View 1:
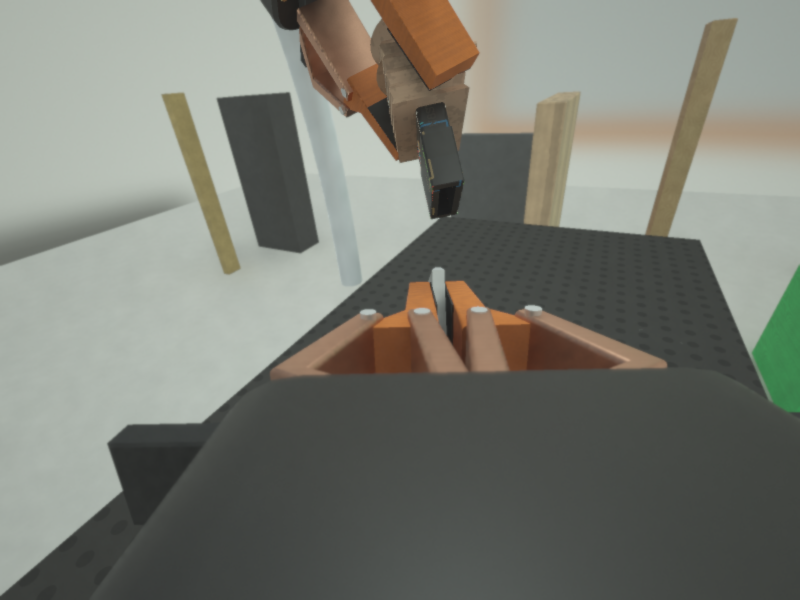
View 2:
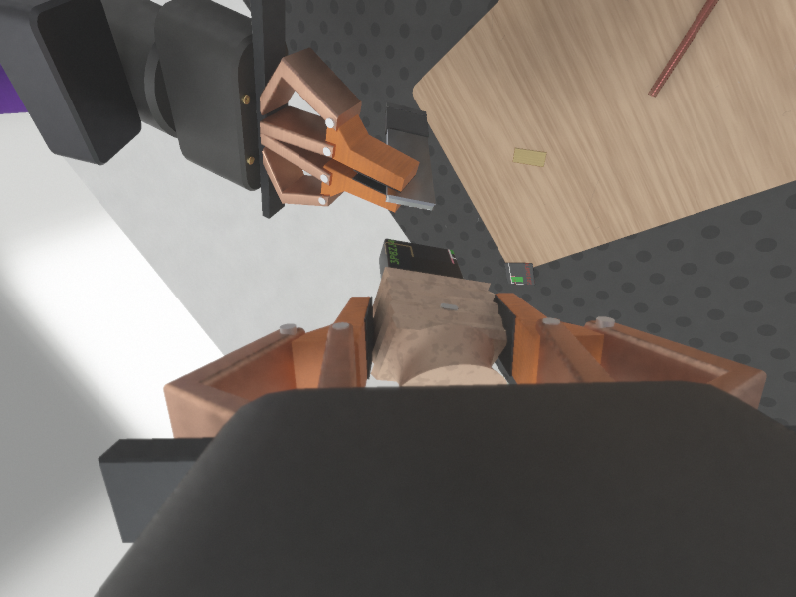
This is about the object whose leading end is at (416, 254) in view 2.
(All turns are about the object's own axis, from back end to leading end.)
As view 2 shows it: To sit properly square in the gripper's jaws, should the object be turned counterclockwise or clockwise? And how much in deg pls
Counterclockwise, 17°

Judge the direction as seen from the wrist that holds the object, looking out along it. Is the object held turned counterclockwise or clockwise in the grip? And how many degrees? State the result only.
Clockwise, 17°

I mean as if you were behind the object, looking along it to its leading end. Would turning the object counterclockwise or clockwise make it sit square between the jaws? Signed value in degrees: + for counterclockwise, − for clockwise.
17

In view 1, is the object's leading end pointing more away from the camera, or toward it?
Toward
